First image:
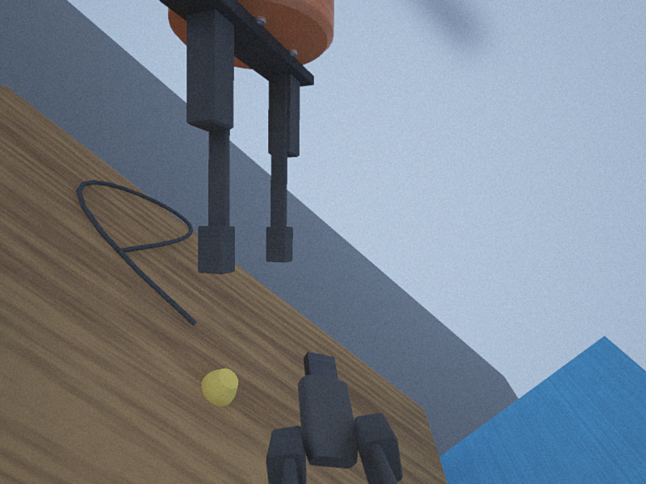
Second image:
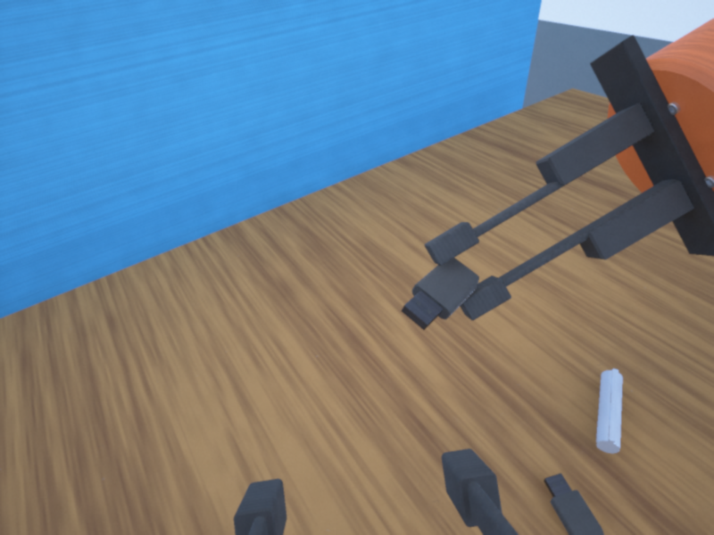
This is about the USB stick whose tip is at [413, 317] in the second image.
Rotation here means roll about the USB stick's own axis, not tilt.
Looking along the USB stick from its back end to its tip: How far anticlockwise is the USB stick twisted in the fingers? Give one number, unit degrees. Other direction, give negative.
-29

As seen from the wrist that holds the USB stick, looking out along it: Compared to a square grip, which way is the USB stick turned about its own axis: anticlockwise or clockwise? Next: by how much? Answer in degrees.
clockwise, 29°

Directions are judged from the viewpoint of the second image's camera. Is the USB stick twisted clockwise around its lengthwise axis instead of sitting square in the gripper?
no
